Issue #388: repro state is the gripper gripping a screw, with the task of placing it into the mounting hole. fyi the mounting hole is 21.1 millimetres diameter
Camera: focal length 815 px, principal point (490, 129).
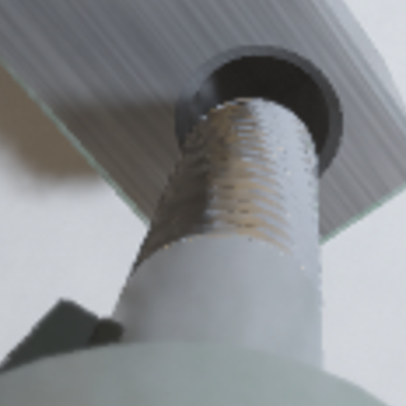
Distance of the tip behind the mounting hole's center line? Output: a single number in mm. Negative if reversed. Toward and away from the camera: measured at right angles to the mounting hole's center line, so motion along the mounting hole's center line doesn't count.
5.3
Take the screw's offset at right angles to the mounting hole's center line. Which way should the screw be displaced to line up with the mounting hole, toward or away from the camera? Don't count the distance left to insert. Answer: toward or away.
toward
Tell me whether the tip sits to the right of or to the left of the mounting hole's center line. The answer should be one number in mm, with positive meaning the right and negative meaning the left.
-0.5
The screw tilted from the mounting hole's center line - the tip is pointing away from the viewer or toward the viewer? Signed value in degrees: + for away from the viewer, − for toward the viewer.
0
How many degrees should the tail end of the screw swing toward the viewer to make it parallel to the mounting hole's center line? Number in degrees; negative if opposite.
0
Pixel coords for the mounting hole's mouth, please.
(260, 124)
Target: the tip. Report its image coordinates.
(251, 157)
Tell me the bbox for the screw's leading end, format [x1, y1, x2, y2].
[190, 101, 311, 211]
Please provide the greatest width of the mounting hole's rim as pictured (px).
142 px
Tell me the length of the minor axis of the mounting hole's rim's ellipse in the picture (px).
130 px
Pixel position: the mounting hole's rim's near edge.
(271, 59)
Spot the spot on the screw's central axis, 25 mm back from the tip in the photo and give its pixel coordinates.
(239, 221)
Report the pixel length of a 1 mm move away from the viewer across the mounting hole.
6.2
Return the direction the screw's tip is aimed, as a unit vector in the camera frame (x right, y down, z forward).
[-0.21, -0.30, 0.93]
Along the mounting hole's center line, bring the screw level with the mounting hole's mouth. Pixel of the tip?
(251, 156)
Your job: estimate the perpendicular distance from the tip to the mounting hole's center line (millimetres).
5.4 mm
